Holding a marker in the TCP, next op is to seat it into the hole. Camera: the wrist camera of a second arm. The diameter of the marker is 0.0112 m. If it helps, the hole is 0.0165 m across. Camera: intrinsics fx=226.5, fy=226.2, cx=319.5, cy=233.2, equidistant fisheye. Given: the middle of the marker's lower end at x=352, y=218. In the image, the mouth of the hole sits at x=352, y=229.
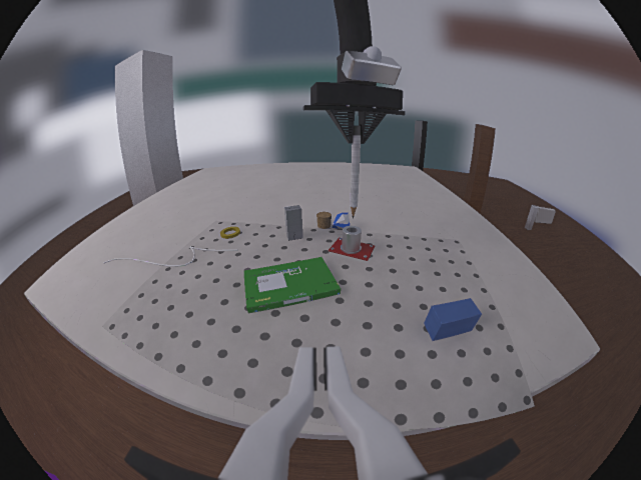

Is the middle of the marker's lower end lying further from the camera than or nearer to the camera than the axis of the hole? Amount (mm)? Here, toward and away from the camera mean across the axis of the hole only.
Can't tell exactly from this view: probably between 6 mm nearer and 8 mm further. I'd look again from closer, or from another side.
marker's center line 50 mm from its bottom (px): x=354, y=185
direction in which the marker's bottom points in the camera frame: [0.01, 0.88, 0.48]
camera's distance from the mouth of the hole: 33.9 cm
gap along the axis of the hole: 19 mm
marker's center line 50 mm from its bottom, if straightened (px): x=354, y=185
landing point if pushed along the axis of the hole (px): x=352, y=230
